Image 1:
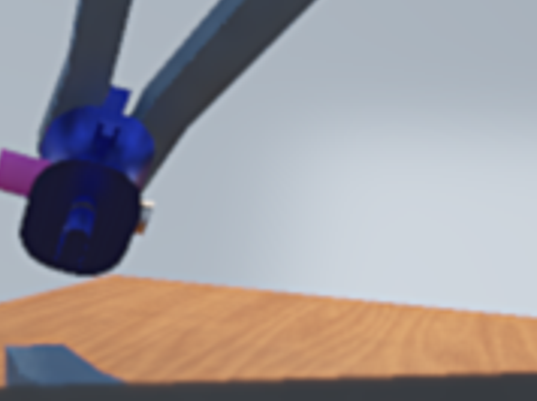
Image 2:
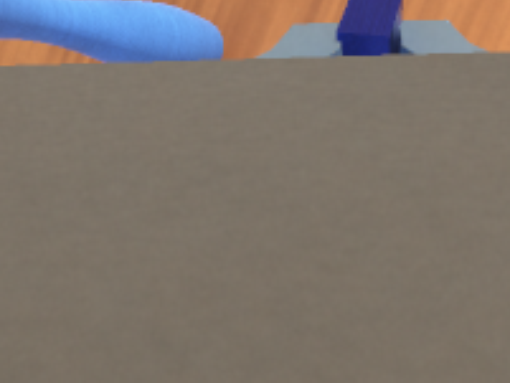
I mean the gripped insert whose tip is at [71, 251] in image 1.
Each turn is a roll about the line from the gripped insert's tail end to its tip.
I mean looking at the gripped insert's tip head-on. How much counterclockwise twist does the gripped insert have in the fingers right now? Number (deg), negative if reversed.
11
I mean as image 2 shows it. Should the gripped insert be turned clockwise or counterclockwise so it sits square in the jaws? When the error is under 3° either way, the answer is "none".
counterclockwise
